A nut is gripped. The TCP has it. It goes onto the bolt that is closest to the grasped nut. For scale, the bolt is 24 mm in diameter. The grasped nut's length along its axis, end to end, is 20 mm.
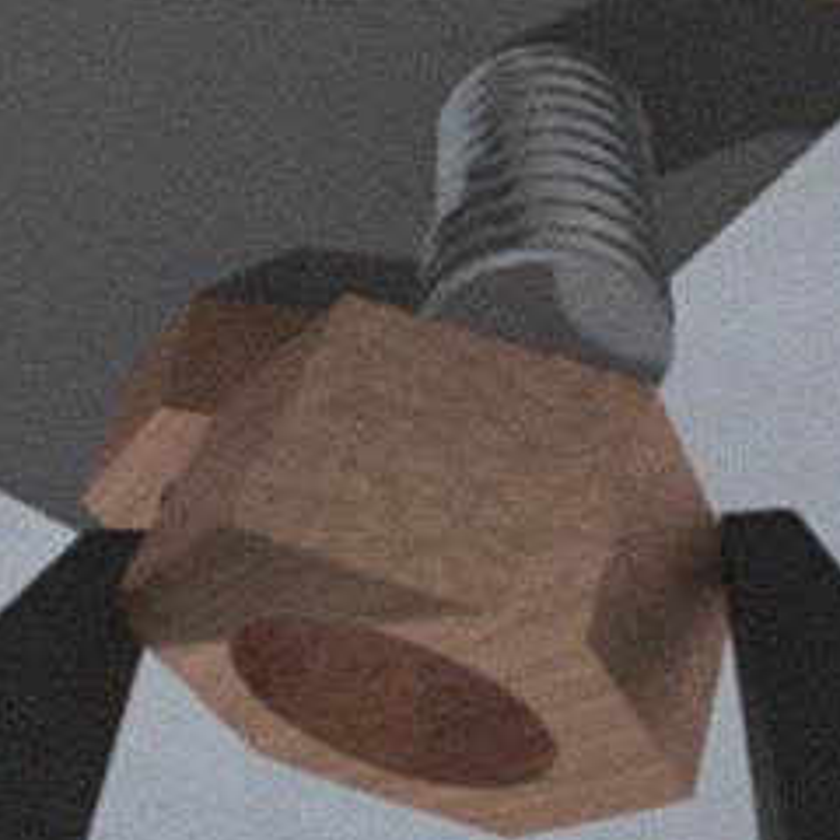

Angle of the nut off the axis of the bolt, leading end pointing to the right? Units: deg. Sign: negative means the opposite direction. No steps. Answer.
+15

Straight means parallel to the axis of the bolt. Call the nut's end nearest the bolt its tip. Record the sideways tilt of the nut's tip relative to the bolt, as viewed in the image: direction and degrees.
Right, 15°

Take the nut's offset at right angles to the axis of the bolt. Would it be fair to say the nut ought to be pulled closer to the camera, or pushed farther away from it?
pulled

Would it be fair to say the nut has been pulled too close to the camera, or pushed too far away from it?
pushed

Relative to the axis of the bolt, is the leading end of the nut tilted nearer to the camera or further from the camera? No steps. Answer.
Nearer

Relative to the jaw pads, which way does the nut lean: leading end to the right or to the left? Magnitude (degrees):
15° right

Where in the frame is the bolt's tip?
[544, 356]

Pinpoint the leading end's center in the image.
[473, 491]

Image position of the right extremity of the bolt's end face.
[667, 358]

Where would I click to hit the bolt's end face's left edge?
[421, 353]

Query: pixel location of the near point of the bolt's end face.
[549, 260]

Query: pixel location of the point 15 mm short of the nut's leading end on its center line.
[413, 649]

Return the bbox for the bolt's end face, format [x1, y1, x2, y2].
[421, 260, 667, 440]

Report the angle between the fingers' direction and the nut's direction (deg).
23

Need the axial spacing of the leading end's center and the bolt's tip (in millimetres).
15

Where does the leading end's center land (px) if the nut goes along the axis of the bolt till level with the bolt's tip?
[479, 363]

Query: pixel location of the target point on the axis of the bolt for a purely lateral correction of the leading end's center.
[545, 485]
